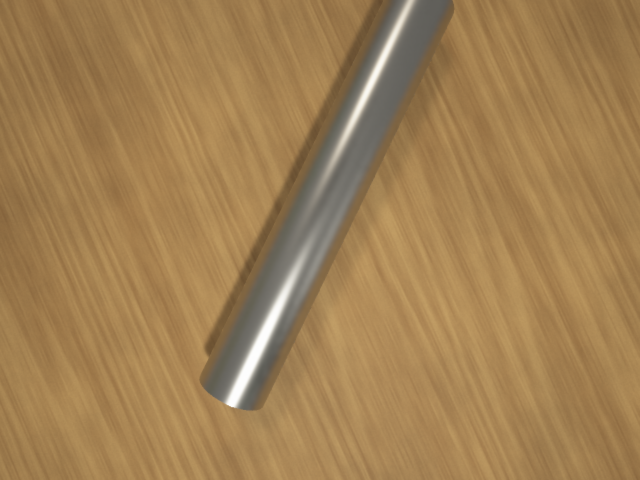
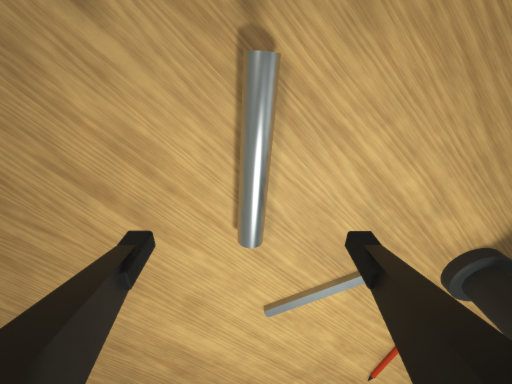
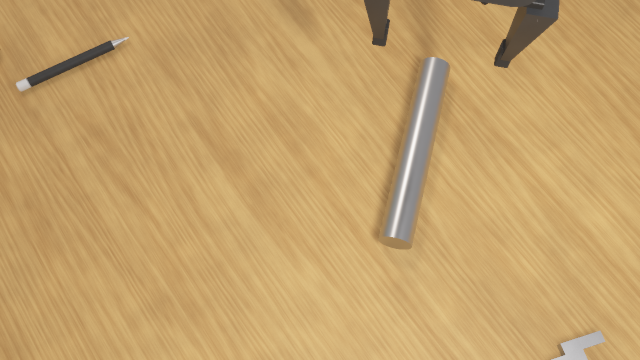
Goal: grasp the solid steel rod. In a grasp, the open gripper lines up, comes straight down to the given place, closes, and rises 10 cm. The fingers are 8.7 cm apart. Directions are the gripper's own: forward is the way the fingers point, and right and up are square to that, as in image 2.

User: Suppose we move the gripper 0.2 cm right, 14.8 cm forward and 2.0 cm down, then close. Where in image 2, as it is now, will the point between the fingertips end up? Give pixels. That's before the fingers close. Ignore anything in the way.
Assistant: (253, 165)

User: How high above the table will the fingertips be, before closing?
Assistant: 1.3 cm

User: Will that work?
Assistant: Yes.

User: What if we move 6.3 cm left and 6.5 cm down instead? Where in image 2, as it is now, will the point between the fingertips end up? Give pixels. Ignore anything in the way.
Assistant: (141, 327)
